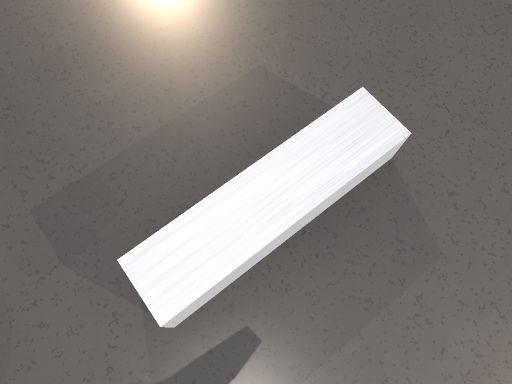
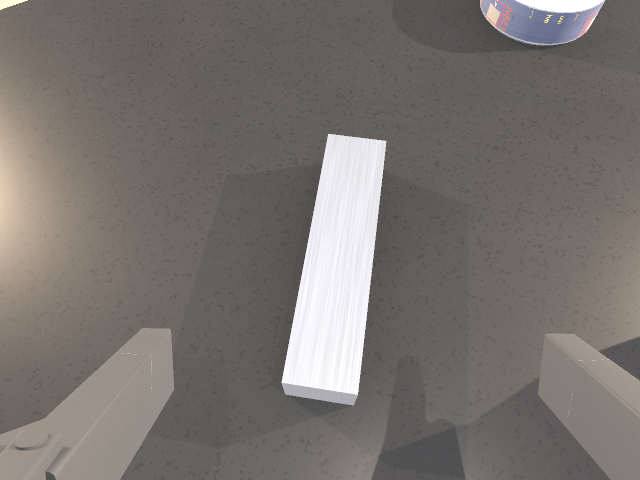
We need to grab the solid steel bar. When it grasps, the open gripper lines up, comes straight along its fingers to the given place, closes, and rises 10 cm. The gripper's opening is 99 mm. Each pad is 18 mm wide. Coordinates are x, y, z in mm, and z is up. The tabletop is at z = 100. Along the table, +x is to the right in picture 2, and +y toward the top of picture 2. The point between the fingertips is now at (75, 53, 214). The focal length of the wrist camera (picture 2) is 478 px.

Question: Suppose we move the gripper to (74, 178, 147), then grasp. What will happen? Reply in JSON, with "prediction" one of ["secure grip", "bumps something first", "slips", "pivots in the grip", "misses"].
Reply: {"prediction": "misses"}

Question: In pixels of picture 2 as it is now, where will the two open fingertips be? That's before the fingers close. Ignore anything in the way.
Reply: (241, 151) and (433, 153)

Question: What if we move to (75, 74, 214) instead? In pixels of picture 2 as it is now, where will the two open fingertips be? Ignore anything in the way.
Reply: (183, 288) and (525, 292)

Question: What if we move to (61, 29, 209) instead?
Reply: (109, 461) and (499, 466)

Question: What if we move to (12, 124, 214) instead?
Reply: (19, 150) and (311, 153)

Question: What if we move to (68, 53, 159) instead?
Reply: (195, 398) and (461, 401)
